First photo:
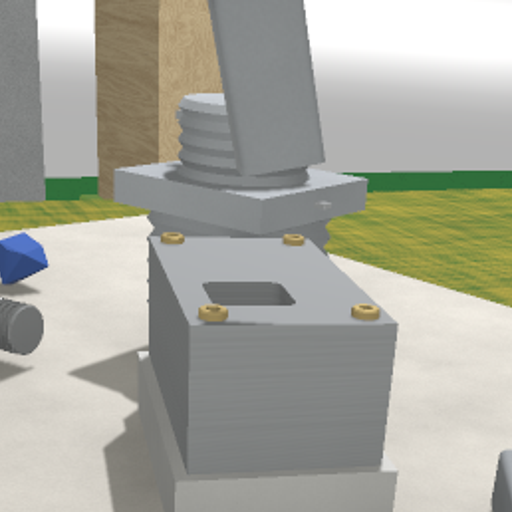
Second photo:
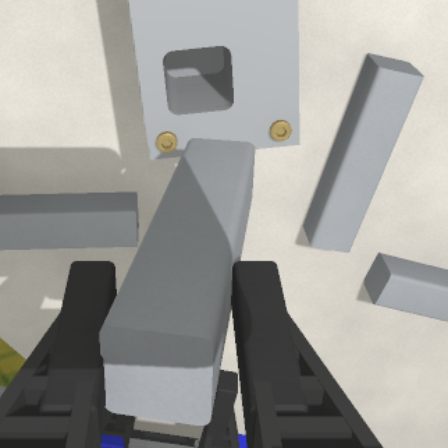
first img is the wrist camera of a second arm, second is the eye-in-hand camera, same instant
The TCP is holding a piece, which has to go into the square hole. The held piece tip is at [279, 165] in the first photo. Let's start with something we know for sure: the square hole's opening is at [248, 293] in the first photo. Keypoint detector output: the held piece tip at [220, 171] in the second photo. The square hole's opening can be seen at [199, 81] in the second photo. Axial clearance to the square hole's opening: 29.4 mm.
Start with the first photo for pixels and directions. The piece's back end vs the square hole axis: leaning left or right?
Left
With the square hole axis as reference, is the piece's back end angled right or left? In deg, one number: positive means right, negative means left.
-12.5
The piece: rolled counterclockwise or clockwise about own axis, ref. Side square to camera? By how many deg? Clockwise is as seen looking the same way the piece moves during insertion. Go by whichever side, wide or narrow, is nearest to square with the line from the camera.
Counterclockwise, 6.1 degrees
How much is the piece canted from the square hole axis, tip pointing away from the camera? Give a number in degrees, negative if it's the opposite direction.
-1.7
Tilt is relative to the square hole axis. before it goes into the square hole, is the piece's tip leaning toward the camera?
yes
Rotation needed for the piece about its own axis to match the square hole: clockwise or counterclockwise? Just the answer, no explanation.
Counterclockwise
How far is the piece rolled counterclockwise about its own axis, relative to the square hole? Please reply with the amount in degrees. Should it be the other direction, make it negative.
-5.6
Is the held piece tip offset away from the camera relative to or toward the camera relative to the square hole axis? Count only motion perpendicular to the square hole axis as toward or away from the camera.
Toward
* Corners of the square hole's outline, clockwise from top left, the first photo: [200, 281], [279, 282], [298, 305], [213, 306]
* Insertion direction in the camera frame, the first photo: [-0.07, 0.89, 0.44]
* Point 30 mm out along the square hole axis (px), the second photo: [206, 125]
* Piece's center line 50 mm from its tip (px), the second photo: [183, 289]
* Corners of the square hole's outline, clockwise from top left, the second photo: [161, 52], [230, 44], [234, 109], [168, 116]
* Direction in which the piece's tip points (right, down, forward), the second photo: [0.19, -0.42, 0.89]
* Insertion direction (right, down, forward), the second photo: [-0.02, -0.48, 0.88]
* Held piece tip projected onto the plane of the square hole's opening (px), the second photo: [211, 122]
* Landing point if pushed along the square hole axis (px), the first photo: [271, 310]
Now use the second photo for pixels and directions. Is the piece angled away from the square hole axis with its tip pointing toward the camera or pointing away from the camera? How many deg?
Away, 5.4 degrees
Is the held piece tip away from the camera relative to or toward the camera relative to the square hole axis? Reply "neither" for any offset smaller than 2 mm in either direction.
Away
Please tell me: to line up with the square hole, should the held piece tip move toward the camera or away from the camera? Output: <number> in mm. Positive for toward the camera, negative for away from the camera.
12.7
